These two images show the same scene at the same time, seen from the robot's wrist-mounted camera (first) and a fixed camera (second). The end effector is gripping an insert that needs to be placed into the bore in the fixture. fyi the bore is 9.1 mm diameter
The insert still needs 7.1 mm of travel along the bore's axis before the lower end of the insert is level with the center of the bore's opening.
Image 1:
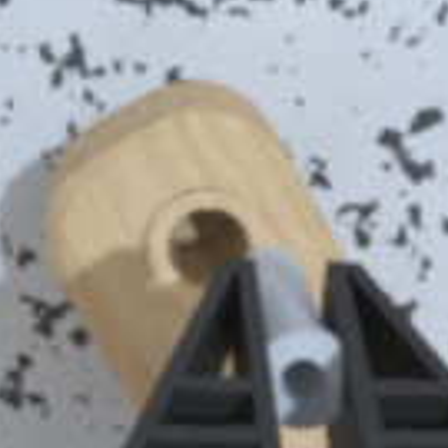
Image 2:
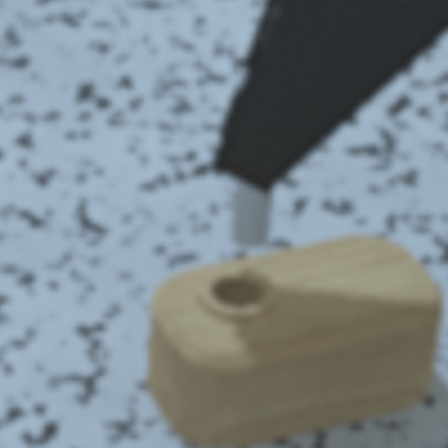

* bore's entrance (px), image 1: (208, 249)
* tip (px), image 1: (270, 276)
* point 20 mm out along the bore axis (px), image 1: (220, 306)
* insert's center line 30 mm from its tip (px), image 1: (301, 375)
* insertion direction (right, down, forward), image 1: [0.01, -0.17, 0.99]
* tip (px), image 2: (249, 237)
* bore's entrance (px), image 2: (237, 291)
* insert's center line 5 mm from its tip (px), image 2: (251, 213)
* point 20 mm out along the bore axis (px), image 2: (245, 194)
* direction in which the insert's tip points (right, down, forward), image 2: [-0.02, 0.70, 0.71]
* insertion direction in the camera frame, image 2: [-0.02, 0.70, 0.71]
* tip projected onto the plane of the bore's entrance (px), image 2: (246, 270)
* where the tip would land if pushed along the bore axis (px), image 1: (264, 257)
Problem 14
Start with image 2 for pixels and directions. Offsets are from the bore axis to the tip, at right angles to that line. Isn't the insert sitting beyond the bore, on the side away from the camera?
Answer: Yes
